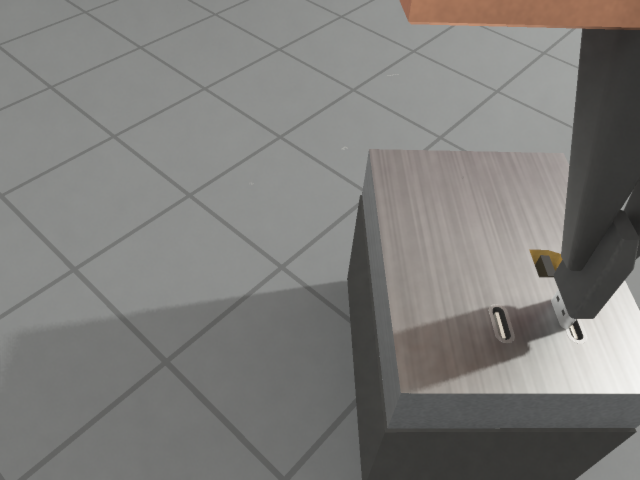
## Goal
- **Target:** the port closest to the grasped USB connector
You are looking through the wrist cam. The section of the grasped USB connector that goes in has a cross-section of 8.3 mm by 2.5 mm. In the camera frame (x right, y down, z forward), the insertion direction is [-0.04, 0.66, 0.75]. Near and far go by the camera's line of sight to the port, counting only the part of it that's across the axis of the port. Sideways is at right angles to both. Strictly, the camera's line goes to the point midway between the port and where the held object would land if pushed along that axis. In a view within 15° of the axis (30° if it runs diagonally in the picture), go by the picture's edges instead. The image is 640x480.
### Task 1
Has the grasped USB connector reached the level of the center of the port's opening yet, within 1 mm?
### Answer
Yes
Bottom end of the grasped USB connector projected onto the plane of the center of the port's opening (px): x=560, y=313

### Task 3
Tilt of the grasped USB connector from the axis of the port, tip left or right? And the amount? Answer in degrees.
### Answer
0°
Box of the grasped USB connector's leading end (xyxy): [550, 298, 570, 329]
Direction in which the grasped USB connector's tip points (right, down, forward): [-0.04, 0.66, 0.75]

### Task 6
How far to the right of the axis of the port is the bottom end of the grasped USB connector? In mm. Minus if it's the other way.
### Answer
-3

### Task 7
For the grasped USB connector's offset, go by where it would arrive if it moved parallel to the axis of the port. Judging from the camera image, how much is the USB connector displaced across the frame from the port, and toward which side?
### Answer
3 mm toward the left
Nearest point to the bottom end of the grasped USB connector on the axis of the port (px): x=573, y=323
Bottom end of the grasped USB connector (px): x=560, y=313
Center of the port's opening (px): x=572, y=323
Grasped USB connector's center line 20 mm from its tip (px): x=598, y=259

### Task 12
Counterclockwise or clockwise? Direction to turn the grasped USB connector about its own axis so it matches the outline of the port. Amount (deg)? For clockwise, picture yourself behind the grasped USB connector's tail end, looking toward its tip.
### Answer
Clockwise, 1°

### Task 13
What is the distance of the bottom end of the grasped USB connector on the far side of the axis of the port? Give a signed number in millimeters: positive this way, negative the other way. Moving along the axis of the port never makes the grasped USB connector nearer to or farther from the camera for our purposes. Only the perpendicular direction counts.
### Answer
0
